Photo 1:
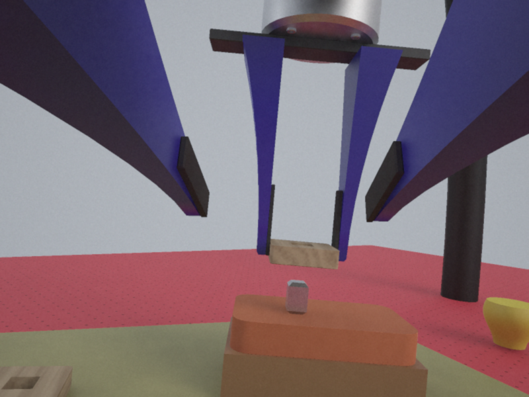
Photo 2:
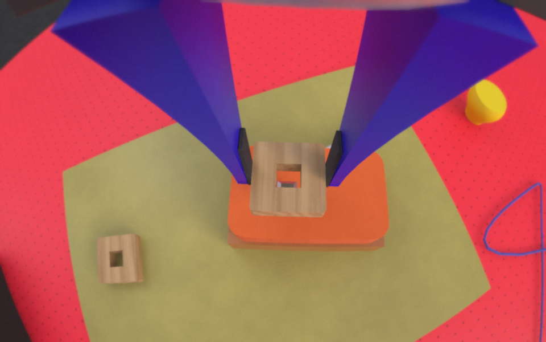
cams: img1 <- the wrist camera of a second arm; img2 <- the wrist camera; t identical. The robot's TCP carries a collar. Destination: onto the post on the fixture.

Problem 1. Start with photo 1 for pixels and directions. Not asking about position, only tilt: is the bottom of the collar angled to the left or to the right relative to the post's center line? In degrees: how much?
0.2 deg left
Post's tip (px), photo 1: x=298, y=281
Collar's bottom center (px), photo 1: x=300, y=261
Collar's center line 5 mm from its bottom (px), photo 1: x=301, y=252
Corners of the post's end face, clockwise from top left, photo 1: x=291, y=279, x=303, y=280, x=305, y=283, x=292, y=282
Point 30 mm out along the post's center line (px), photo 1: x=302, y=228
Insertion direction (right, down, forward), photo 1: [-0.09, 1.00, 0.00]
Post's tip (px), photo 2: x=287, y=189
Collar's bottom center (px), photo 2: x=288, y=182
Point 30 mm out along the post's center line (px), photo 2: x=288, y=168
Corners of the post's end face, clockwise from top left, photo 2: x=280, y=183, x=293, y=183, x=293, y=195, x=280, y=195
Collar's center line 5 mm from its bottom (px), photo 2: x=288, y=178
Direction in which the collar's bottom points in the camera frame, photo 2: [0.02, 0.38, 0.92]
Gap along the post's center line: 11.3 mm
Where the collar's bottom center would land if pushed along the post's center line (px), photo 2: x=287, y=189
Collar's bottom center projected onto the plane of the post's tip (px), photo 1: x=298, y=281
